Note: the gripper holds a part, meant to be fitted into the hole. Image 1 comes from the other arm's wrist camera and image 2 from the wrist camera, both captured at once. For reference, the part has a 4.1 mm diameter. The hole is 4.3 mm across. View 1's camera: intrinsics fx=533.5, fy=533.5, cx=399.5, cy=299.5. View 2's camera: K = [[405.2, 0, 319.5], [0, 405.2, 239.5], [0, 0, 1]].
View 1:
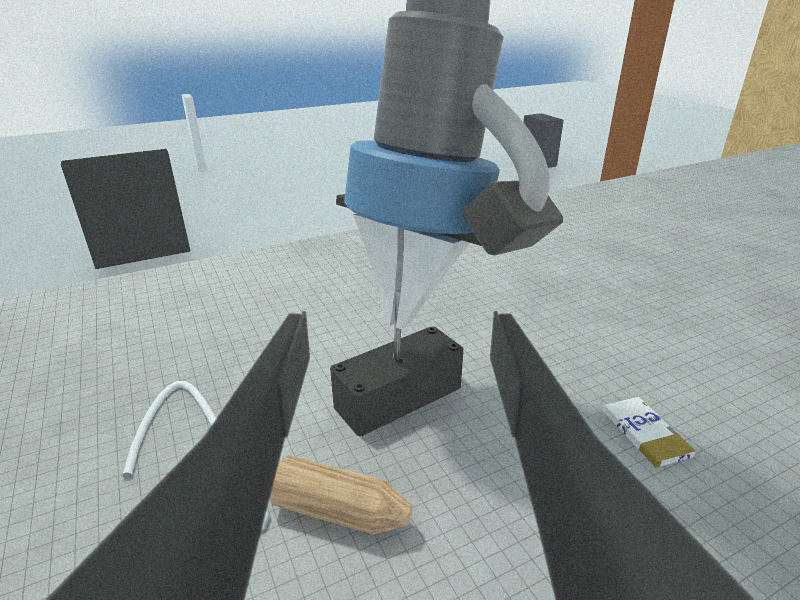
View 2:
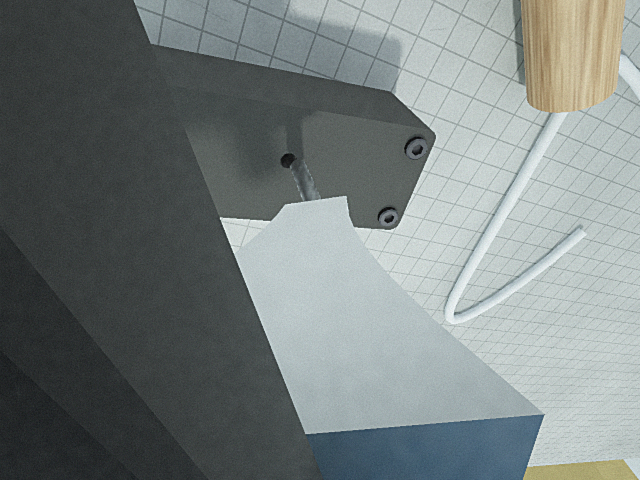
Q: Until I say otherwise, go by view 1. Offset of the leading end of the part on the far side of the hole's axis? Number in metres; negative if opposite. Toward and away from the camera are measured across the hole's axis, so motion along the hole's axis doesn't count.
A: -0.0013

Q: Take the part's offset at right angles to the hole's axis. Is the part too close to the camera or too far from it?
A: Too close

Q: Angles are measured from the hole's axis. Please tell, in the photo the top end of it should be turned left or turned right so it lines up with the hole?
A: left

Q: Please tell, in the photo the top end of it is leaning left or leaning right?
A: right

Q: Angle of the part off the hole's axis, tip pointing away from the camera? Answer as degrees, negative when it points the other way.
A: +2

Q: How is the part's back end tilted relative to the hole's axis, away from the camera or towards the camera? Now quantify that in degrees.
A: Towards, 2°

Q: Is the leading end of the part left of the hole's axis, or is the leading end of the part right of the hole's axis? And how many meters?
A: Left, 0.0018 m

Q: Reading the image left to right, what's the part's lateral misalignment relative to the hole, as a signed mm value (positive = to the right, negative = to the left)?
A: -1.8 mm

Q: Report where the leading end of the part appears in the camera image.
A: [396, 358]

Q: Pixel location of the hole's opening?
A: [399, 360]

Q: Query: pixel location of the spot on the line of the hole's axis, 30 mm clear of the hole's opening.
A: [399, 320]

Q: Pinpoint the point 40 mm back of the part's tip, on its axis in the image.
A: [398, 305]

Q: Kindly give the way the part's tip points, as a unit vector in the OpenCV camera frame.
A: [-0.03, 0.85, 0.53]

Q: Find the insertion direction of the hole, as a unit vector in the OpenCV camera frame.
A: [0.01, 0.86, 0.51]

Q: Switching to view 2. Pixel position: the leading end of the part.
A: [297, 165]

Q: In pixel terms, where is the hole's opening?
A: [288, 161]

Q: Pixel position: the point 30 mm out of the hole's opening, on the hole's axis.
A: [312, 227]

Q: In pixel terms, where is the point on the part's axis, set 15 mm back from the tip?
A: [309, 193]

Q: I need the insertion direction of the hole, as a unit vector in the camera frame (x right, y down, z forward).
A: [-0.22, -0.61, 0.76]

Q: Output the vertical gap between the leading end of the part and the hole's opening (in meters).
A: 0.0021 m

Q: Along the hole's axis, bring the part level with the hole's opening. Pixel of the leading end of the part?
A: [296, 161]

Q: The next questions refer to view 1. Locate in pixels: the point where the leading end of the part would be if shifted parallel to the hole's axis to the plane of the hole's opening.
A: [396, 361]
